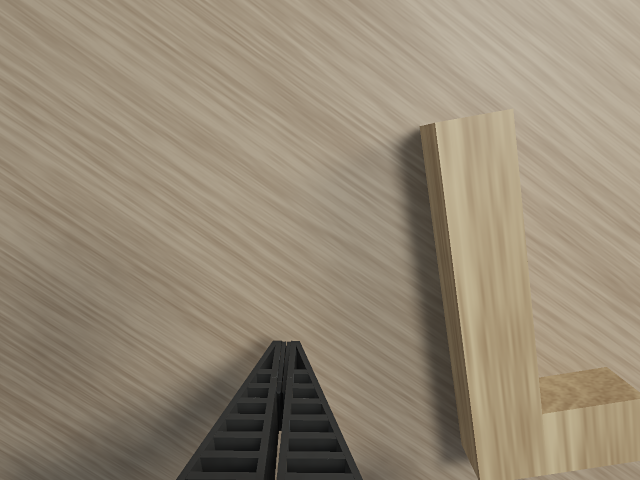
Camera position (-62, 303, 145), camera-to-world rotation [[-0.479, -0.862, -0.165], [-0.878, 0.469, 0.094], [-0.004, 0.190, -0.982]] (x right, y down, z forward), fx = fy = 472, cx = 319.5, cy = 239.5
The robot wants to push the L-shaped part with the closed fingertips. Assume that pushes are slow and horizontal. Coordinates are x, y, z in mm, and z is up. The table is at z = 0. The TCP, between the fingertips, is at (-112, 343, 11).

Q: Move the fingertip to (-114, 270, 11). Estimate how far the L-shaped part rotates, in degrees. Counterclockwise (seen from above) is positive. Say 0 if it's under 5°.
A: -23

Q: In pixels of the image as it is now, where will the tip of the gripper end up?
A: (507, 253)

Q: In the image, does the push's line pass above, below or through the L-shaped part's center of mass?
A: Above it
